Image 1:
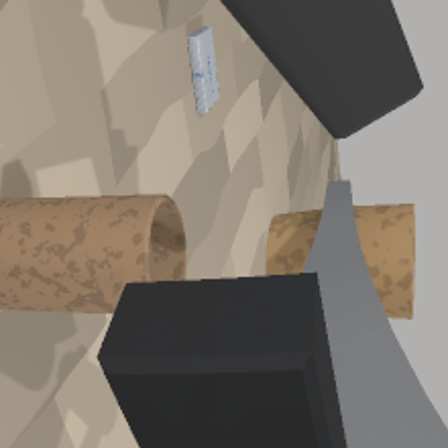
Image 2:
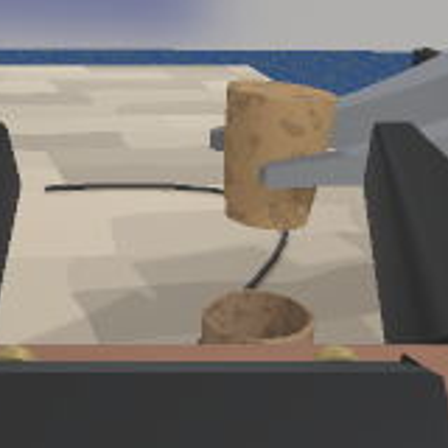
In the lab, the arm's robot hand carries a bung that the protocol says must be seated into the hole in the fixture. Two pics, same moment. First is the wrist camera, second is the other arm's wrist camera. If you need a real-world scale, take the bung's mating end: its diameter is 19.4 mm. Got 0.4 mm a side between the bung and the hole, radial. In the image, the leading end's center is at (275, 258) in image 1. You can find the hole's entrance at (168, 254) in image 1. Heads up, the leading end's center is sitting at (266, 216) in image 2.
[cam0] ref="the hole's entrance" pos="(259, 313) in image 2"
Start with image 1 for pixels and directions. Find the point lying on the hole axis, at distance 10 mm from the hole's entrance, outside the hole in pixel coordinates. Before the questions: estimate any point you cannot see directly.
(220, 253)
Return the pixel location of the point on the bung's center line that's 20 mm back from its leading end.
(386, 261)
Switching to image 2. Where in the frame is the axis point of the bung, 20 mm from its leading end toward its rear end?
(279, 115)
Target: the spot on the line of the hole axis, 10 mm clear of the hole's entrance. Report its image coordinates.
(262, 268)
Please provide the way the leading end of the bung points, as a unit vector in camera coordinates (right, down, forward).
[-0.11, 0.95, 0.28]
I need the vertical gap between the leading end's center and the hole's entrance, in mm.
20 mm
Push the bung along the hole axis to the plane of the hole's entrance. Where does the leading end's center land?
(258, 310)
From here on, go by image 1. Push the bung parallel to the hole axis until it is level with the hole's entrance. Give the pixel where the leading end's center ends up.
(169, 260)
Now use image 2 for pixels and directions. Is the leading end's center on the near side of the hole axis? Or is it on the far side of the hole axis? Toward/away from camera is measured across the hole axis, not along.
far side
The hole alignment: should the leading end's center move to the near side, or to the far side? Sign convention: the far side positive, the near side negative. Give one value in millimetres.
-1
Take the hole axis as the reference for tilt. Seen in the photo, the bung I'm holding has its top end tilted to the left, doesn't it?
No
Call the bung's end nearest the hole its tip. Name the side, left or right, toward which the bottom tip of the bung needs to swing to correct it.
right
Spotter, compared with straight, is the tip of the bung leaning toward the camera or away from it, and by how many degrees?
Toward the camera, 3.4°
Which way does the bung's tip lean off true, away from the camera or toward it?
Toward
